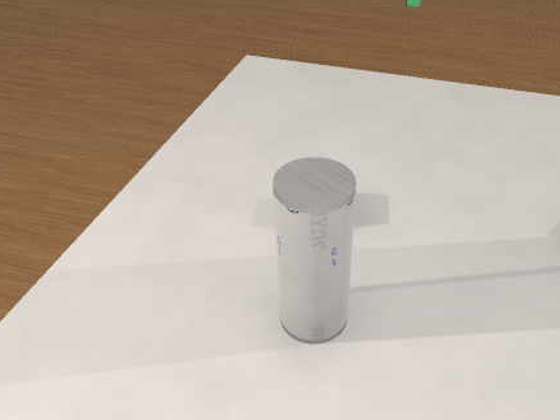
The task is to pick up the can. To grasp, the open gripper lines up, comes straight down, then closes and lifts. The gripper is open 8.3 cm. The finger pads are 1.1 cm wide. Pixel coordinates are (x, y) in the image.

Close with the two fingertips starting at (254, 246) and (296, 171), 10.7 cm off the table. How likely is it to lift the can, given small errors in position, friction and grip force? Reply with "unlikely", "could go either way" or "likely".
could go either way
